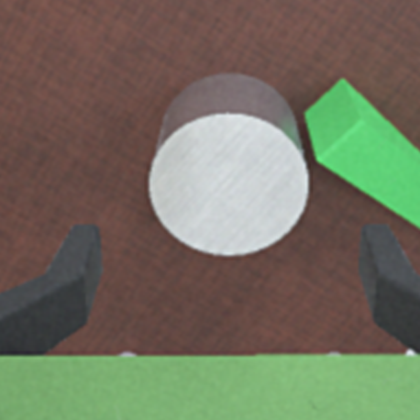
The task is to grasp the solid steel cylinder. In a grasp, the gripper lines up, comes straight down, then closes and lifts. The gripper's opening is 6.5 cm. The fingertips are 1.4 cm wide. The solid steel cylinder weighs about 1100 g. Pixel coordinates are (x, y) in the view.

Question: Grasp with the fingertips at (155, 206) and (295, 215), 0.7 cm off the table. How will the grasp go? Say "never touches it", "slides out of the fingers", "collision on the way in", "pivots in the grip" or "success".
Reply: slides out of the fingers
